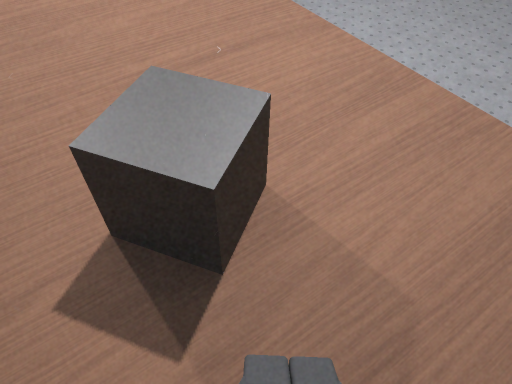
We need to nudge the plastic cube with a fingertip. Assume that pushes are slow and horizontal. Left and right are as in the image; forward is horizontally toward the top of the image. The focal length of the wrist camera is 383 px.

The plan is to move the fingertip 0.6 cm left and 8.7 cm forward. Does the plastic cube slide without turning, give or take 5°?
No
